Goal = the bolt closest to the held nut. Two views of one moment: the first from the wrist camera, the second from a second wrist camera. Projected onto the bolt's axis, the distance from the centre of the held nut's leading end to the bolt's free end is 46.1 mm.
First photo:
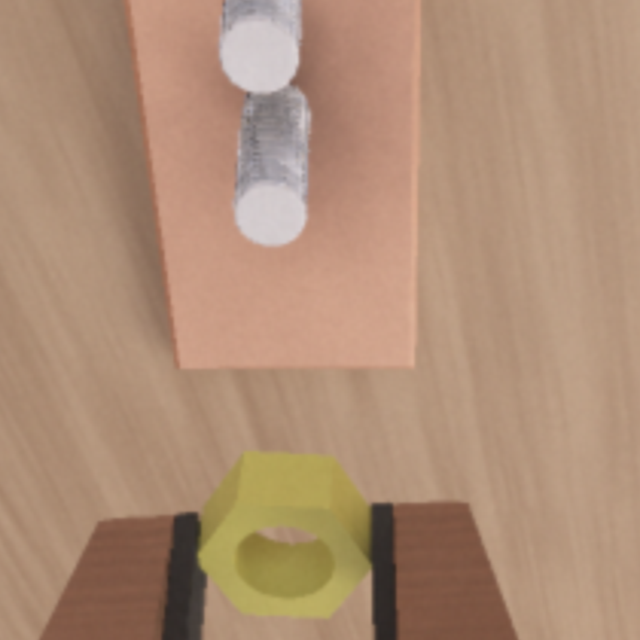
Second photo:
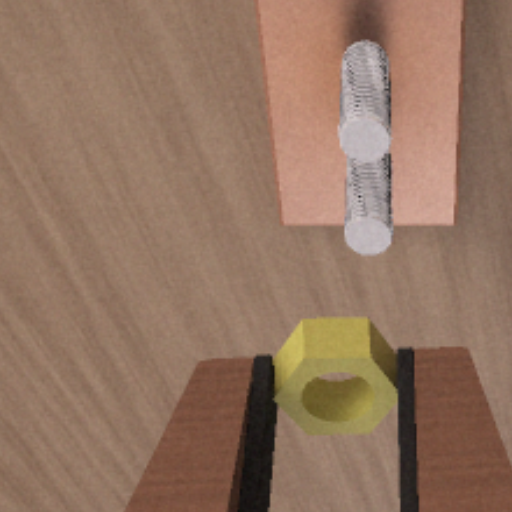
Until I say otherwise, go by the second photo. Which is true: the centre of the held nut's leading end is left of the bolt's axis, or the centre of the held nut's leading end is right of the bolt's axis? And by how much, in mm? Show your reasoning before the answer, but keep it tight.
Leading end at (336, 356), bolt at (365, 140)
Gap along the axis ≈ 46.1 mm
Pushed straight on, it lands at (343, 141)
Its miss has a component of 21.6 px left
Scale that way ≈ 6.76 px/mm
Offset = 21.6 / 6.76 = 3.2 mm
Answer: left, 3.2 mm

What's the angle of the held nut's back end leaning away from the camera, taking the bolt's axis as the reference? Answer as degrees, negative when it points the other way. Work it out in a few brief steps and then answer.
Leading end at (336, 356)
10 mm back along its center line: (338, 418)
If it were straight, that would be at (334, 417)
The difference has a component of 0.9 px away from the camera
At about 6.03 px/mm, that's 0.9 / 6.03 = 0.1 mm
Its back end leans asin(0.1 / 10) = 1° that way, so its leading end points towards the camera
Answer: 1
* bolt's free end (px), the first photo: (269, 216)
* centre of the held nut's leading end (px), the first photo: (290, 508)
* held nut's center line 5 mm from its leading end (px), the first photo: (285, 548)
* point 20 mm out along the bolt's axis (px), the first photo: (263, 327)
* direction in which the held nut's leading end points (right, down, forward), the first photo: [-0.01, -0.74, 0.68]
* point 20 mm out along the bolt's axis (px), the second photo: (364, 222)
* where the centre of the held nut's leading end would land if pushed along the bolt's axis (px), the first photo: (299, 214)

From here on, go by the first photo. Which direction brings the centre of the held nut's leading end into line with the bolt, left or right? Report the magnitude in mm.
left, 3.2 mm
